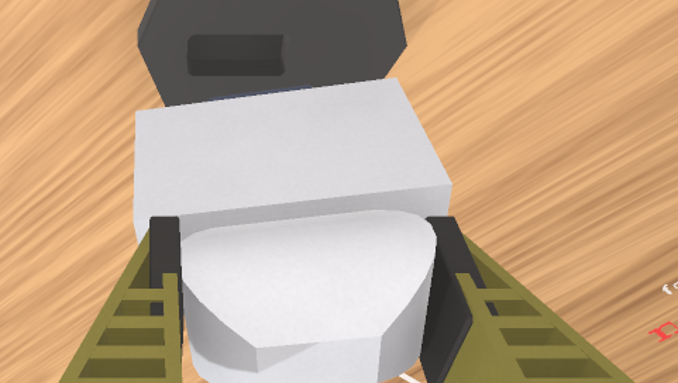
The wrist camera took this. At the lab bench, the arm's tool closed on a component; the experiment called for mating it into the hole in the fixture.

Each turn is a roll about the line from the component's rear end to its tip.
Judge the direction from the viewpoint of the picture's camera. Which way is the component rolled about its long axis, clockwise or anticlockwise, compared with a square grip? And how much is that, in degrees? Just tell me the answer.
9° anticlockwise
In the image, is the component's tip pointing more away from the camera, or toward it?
away
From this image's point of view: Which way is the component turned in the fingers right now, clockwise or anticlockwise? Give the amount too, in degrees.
9° anticlockwise
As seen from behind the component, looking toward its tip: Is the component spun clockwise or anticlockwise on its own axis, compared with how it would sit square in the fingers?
anticlockwise
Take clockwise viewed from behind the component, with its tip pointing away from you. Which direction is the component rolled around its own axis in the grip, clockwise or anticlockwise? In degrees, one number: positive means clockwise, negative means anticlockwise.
-9
